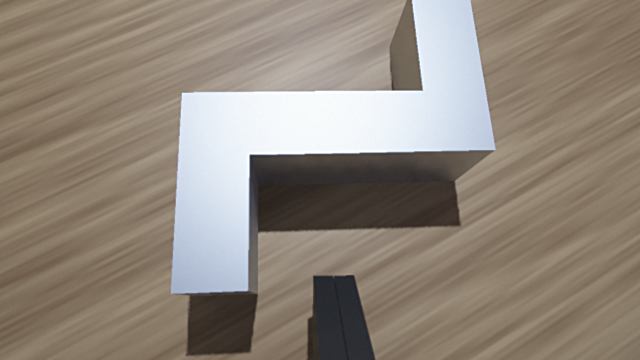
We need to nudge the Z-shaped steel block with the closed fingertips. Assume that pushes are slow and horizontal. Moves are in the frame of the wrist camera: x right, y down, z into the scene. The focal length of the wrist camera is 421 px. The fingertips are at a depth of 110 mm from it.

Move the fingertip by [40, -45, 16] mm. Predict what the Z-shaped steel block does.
It slides, and turns counterclockwise by about 15° (seen from above).
